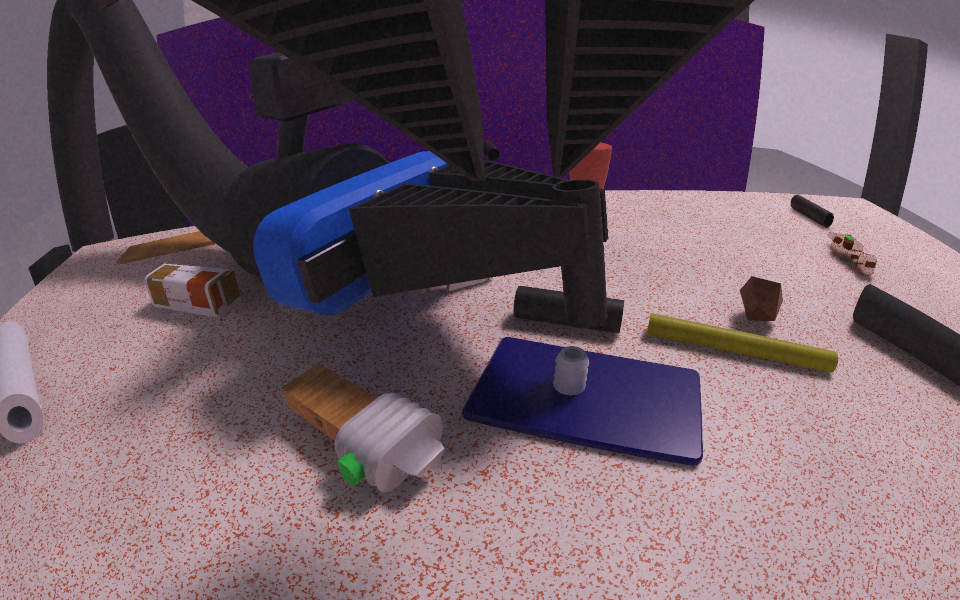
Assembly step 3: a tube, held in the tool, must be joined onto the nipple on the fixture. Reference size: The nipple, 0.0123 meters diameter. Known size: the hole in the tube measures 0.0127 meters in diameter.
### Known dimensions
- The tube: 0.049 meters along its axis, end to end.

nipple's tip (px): (573, 353)
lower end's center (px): (586, 318)
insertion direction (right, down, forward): [0.02, 0.86, 0.51]
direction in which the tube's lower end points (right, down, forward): [0.17, 0.88, 0.45]
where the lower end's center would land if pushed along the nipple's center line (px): (583, 340)
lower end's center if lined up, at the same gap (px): (576, 330)

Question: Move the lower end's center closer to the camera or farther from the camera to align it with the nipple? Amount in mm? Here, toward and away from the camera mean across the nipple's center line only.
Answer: closer, 9 mm

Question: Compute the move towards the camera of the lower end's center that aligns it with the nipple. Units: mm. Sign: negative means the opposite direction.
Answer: 9

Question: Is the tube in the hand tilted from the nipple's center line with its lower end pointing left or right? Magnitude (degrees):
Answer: right, 9 degrees
